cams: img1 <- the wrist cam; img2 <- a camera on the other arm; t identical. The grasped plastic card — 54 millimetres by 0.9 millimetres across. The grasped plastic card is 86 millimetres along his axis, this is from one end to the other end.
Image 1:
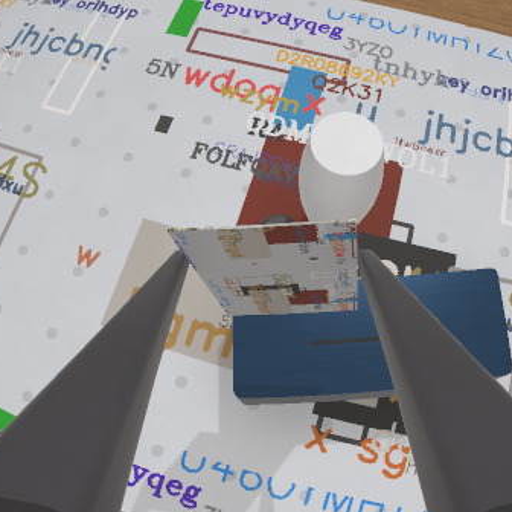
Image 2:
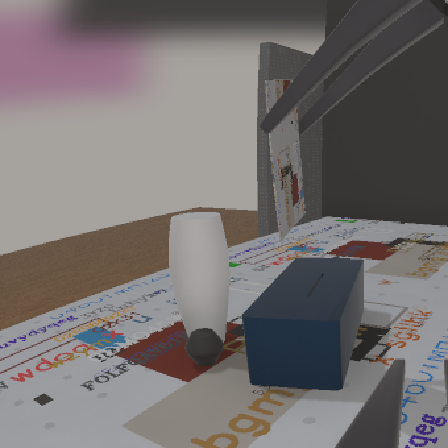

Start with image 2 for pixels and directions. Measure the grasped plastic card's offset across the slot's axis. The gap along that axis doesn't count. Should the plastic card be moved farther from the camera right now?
Yes
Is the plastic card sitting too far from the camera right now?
No
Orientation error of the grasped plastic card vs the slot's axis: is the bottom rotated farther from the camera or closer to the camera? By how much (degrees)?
farther, 6.2°
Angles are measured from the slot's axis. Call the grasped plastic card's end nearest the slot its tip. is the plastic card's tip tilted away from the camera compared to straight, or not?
yes
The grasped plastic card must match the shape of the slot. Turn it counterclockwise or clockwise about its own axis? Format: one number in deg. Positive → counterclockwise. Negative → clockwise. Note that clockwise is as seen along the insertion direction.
1.8
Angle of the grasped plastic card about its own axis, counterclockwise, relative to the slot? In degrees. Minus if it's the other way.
-1.8
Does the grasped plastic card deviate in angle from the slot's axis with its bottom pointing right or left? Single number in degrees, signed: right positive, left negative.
4.7
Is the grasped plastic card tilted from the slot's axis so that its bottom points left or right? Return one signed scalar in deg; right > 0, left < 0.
4.7
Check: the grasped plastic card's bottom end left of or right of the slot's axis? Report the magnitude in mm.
left, 13.2 mm
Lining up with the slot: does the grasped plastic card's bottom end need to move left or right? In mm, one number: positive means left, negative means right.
-13.2
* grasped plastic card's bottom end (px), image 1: [292, 312]
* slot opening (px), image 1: [367, 339]
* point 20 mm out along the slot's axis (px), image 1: [373, 331]
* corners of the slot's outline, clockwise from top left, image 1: [311, 340], [420, 332], [421, 337], [311, 345]
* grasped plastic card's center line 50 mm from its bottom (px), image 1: [276, 270]
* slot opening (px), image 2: [315, 284]
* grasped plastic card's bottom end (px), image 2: [293, 226]
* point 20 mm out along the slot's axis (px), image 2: [315, 256]
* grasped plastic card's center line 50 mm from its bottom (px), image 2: [285, 142]
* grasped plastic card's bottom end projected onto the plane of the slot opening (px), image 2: [296, 302]
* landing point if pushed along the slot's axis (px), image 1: [290, 334]
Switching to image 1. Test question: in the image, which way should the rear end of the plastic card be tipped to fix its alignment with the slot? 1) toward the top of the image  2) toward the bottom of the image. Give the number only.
2
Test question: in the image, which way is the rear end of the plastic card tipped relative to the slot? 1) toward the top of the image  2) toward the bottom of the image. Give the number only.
1
